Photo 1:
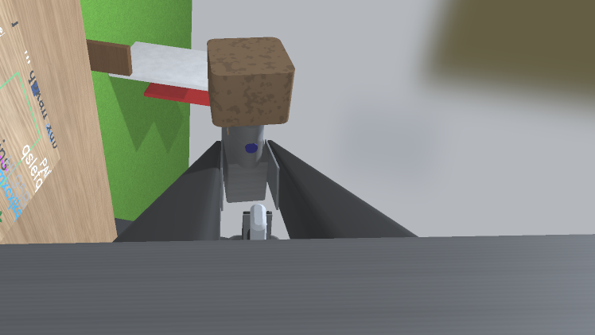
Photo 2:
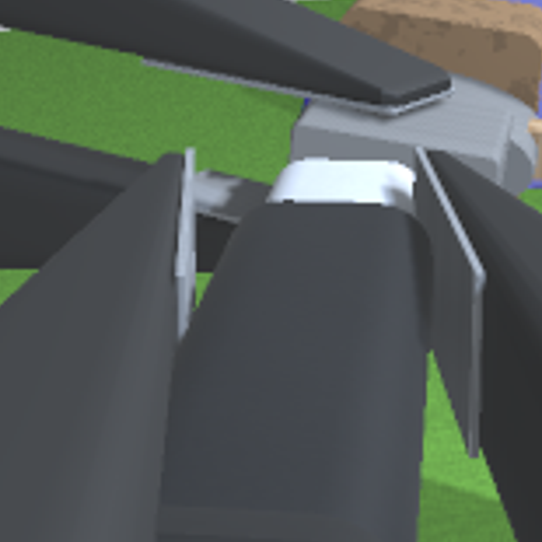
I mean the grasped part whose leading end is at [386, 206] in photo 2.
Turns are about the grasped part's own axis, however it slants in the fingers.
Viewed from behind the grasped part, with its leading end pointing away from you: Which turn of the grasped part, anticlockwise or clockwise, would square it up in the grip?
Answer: Clockwise
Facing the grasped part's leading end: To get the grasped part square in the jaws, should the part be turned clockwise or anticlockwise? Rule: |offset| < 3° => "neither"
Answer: Anticlockwise
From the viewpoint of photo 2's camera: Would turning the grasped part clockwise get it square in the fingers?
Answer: No
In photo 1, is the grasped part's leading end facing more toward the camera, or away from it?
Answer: Away
